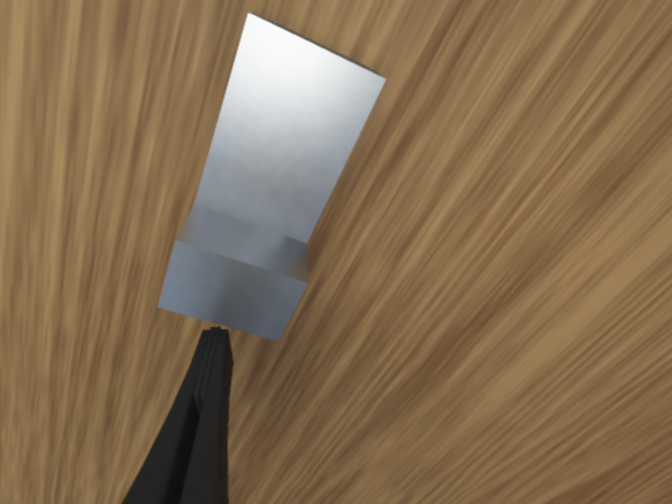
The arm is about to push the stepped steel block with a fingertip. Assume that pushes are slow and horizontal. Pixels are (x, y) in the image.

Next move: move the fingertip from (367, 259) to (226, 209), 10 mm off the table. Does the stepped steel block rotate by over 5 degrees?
Yes
